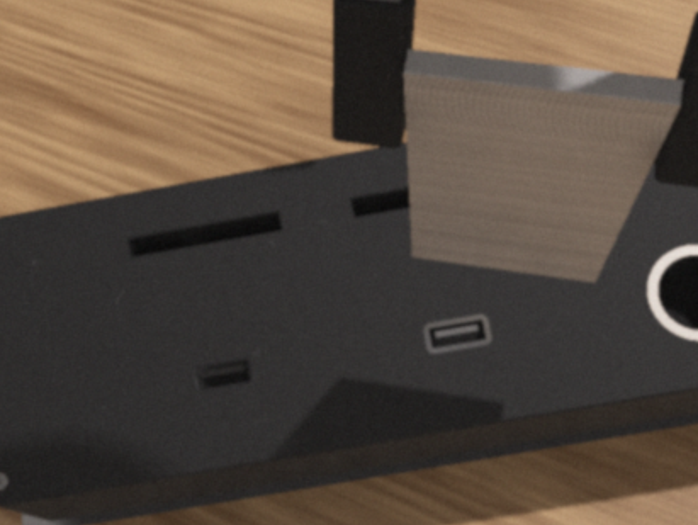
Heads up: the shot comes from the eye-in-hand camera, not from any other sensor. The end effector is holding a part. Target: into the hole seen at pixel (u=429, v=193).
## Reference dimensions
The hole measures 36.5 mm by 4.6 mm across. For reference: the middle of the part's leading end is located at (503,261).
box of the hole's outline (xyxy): [351, 170, 509, 216]
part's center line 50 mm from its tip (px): (524,159)
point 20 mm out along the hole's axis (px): (429,159)
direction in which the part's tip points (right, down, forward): [0.11, 0.29, 0.95]
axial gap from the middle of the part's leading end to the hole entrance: 33 mm
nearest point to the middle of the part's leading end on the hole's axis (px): (429,133)
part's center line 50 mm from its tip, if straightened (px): (524,159)
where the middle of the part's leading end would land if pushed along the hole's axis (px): (494,307)
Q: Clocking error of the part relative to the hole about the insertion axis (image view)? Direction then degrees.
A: CW 19 deg
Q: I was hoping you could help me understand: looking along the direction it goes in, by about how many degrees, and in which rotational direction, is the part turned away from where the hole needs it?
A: 19° clockwise
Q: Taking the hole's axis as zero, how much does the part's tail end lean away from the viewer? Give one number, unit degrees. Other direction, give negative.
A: 0
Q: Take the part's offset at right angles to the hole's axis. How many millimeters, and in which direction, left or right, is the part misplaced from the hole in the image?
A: 17 mm, right
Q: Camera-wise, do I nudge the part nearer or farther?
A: farther
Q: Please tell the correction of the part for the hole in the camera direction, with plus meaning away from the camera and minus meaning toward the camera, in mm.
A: +26 mm
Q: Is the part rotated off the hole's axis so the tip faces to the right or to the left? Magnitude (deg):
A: 0°
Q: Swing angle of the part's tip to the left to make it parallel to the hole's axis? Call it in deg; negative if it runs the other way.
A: 0
